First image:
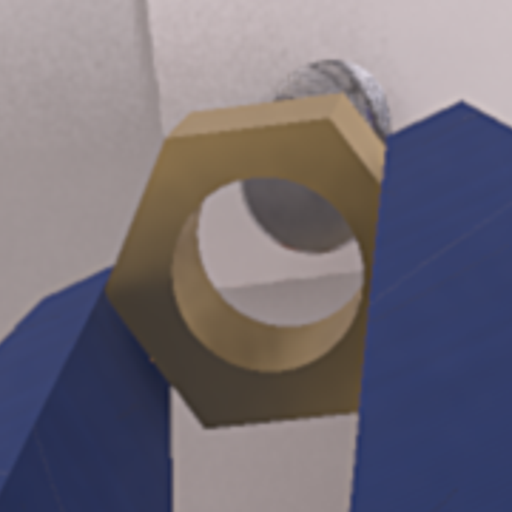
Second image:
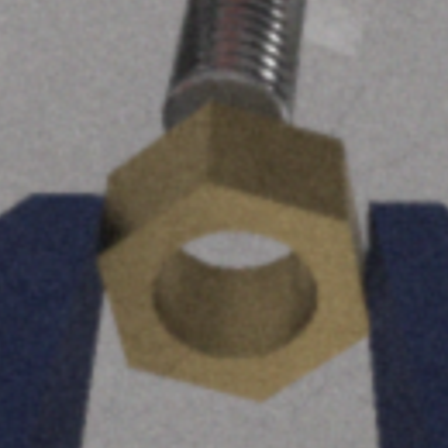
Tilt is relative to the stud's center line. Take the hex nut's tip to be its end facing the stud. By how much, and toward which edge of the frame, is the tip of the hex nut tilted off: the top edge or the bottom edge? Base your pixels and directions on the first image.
4° toward the top edge
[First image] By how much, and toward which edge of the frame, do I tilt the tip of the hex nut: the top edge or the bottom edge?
4° toward the bottom edge
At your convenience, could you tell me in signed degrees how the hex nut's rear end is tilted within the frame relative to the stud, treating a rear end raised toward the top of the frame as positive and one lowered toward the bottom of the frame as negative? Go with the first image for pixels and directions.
-4°
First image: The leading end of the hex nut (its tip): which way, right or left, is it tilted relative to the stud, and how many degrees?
Right, 4°
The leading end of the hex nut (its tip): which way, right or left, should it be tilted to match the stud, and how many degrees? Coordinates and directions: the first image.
Left, 4°
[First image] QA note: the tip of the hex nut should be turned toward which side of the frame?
Left
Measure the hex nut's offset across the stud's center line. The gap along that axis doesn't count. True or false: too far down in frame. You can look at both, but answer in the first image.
True
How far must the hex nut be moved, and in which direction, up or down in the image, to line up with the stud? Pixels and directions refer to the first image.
2.3 mm up
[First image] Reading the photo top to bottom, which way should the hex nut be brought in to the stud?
Toward the top
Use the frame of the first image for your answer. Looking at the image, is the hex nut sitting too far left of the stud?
Yes
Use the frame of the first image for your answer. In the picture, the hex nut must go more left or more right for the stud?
More right
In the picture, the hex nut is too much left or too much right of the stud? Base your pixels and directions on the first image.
Too much left
